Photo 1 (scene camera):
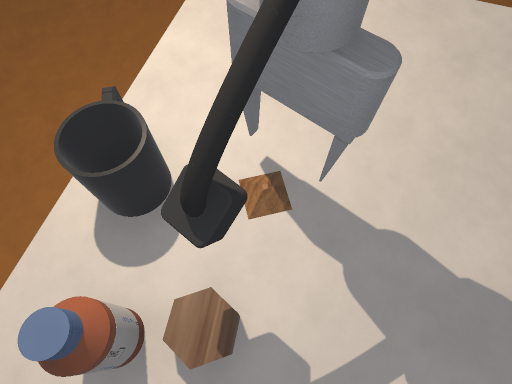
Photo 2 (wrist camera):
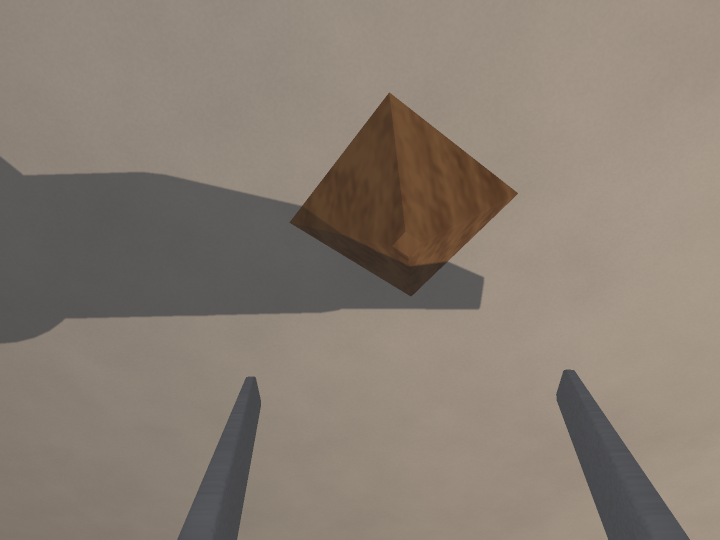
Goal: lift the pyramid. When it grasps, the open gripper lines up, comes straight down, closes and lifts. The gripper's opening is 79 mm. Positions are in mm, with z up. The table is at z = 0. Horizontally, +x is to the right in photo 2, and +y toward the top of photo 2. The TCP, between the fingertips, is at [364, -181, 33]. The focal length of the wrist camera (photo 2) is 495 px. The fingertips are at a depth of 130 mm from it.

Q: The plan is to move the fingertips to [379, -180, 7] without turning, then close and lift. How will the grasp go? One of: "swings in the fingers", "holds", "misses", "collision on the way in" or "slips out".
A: misses
